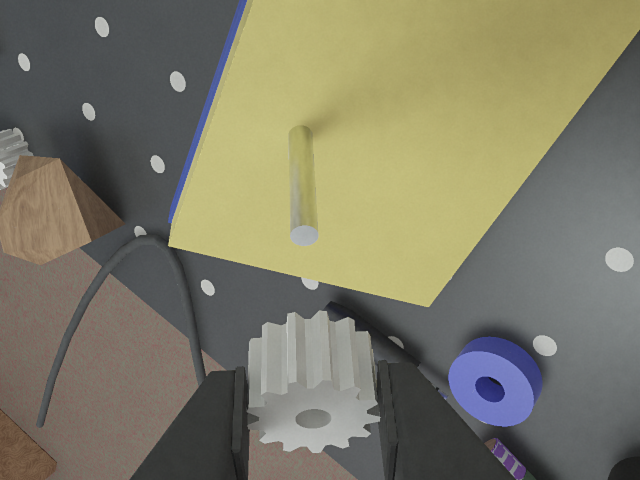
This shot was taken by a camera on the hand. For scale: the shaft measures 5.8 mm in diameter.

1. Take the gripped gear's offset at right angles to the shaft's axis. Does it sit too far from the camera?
Yes.
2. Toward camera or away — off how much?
6 mm away from the camera.
